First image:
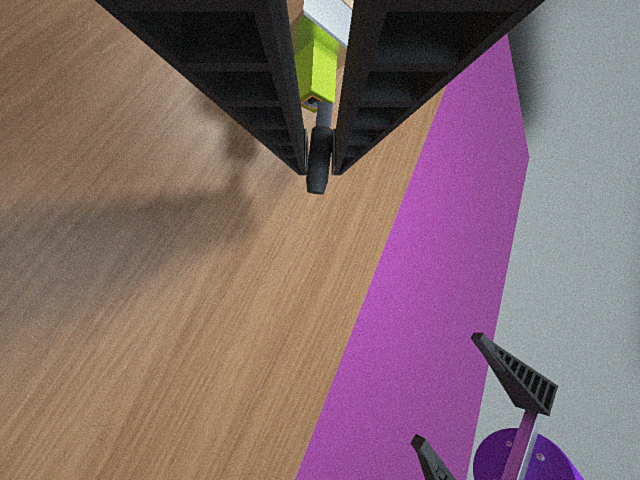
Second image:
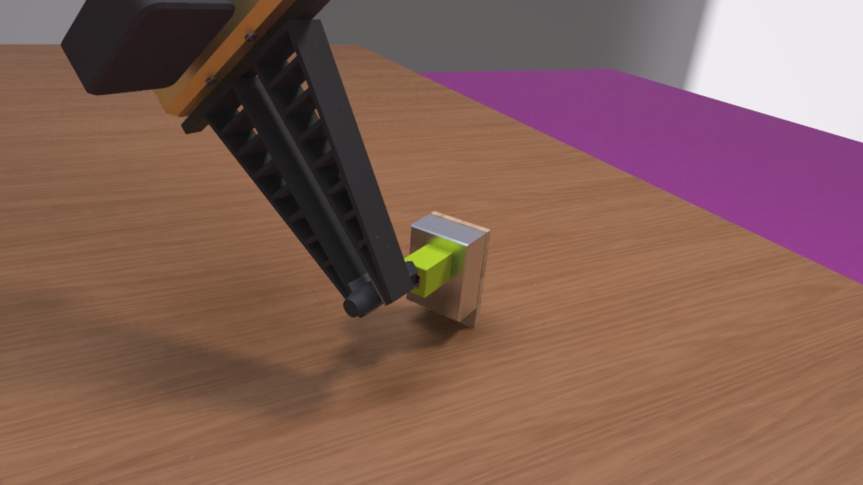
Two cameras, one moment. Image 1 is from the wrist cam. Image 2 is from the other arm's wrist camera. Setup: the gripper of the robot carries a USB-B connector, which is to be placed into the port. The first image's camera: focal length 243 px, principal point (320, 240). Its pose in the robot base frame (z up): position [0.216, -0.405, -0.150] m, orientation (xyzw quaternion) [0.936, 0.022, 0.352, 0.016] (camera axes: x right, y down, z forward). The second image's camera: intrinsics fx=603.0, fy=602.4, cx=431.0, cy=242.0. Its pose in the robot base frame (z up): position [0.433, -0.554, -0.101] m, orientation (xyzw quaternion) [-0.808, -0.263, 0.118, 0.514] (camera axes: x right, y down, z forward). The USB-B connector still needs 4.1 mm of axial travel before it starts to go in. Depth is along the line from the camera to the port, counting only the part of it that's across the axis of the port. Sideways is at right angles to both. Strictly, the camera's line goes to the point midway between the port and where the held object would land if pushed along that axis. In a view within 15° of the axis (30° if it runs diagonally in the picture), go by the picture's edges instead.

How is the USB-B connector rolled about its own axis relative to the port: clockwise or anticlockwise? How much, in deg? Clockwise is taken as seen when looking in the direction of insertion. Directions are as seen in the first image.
41 deg anticlockwise
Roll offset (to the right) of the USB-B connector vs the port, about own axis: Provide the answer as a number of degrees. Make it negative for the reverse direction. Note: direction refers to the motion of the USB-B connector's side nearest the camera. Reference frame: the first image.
-41
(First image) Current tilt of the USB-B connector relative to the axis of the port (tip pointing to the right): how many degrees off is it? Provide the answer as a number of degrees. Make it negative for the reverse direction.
4
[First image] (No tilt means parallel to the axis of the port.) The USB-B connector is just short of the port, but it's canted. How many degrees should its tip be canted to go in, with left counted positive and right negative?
+4°
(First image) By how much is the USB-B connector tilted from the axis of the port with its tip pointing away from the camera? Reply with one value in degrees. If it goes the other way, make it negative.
-1
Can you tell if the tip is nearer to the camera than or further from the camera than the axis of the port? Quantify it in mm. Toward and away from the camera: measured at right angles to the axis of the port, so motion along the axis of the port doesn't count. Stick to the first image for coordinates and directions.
5.7 mm nearer
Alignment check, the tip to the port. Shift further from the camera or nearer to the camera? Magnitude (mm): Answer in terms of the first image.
5.7 mm further
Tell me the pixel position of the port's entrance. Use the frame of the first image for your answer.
(313, 102)
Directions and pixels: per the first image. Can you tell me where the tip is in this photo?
(325, 105)
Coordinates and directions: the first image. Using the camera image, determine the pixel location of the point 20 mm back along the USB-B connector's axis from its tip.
(320, 146)
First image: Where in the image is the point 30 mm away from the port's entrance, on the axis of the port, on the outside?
(310, 161)
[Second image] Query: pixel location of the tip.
(411, 268)
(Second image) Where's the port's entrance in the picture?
(412, 279)
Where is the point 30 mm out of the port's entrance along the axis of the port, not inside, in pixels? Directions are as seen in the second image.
(375, 304)
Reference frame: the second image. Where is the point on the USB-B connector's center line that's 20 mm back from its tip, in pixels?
(384, 286)
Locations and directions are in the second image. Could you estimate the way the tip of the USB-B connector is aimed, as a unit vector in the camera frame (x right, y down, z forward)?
[0.58, -0.37, 0.72]
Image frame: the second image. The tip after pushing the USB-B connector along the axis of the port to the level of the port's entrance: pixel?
(415, 265)
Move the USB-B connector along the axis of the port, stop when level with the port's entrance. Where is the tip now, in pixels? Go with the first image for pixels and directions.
(326, 97)
